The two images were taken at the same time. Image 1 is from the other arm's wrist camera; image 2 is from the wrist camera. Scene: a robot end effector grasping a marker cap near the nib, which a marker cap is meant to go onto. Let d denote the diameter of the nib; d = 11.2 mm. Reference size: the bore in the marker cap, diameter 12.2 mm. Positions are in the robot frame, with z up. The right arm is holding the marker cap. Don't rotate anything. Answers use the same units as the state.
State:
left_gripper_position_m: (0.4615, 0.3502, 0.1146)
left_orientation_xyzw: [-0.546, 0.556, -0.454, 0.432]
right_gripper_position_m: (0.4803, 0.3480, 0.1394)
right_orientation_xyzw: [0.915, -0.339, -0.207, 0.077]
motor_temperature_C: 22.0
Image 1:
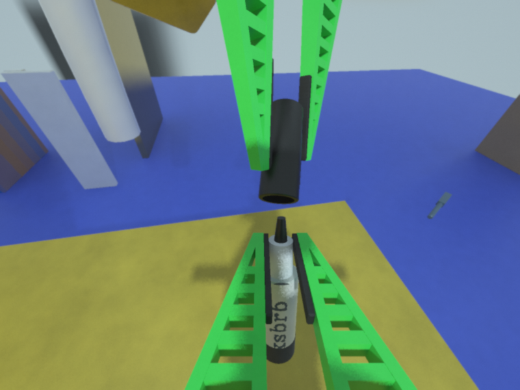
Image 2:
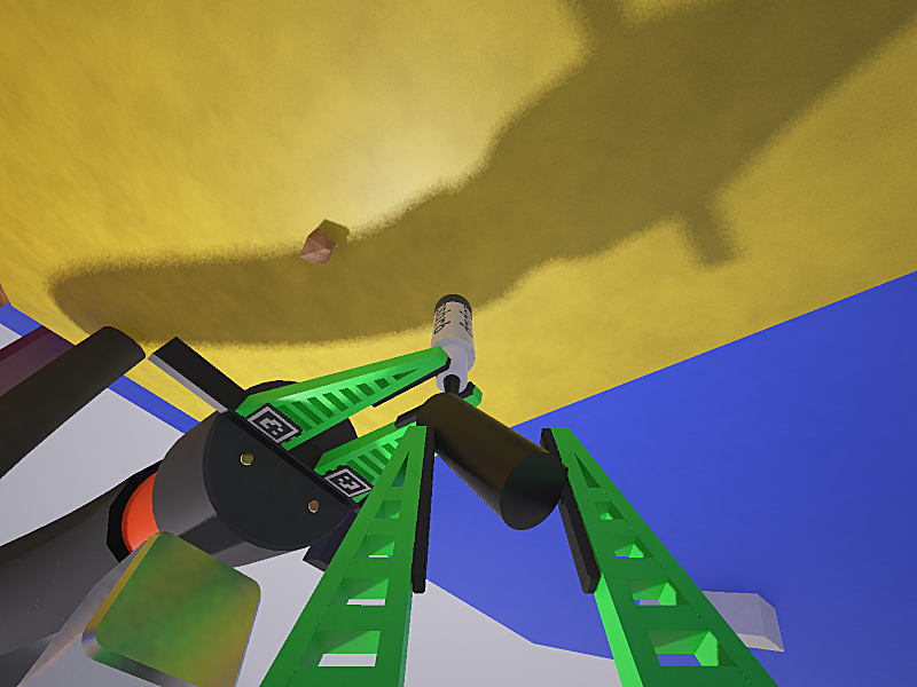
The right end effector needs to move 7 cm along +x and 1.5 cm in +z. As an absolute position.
(0.5503, 0.3480, 0.1544)
